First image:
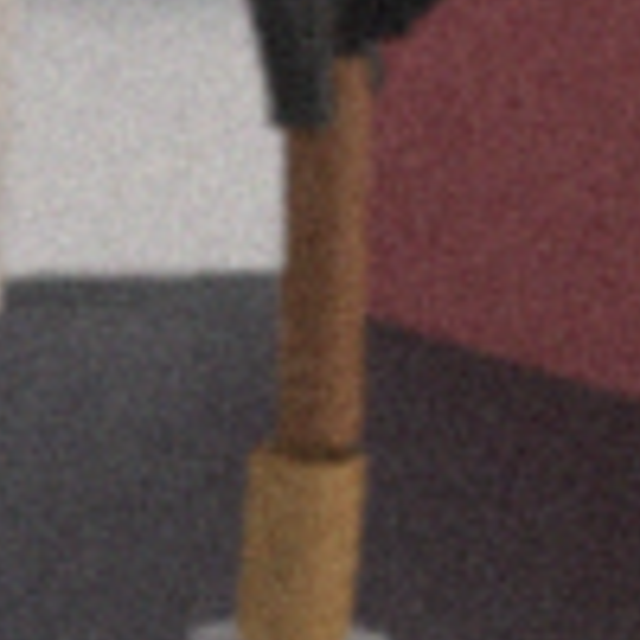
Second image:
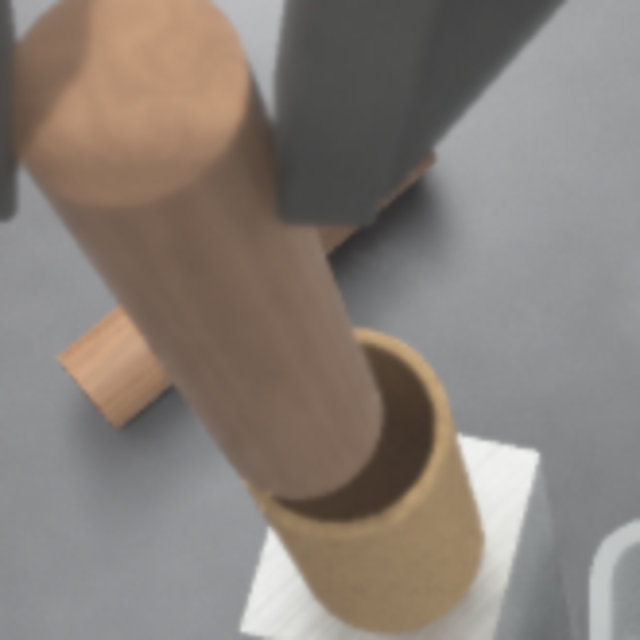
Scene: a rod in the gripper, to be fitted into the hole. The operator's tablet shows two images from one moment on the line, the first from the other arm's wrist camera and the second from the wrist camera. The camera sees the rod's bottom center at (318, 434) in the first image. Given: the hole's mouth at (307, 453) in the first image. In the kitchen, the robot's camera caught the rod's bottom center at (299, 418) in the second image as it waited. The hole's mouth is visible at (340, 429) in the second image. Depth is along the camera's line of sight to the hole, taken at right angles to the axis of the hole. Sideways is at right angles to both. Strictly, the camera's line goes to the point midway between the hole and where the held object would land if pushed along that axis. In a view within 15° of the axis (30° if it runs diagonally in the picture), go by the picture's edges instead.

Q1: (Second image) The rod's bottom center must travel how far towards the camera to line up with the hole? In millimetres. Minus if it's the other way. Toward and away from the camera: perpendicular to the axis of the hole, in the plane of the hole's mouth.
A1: 1.6
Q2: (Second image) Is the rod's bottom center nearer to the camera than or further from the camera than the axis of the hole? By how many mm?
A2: further, 1.6 mm
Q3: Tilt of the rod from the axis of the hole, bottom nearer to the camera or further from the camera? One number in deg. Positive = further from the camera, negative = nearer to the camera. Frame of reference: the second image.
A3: 3
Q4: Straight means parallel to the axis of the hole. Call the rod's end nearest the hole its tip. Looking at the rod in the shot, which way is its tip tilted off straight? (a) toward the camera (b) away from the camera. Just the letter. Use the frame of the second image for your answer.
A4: b
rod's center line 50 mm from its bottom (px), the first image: (324, 169)
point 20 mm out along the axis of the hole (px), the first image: (316, 349)
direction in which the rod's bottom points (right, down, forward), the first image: [-0.02, 1.00, 0.05]
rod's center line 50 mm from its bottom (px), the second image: (190, 214)
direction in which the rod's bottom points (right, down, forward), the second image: [0.16, 0.33, 0.93]
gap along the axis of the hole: 3.1 mm
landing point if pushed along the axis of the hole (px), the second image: (304, 429)
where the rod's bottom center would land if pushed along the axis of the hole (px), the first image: (316, 450)
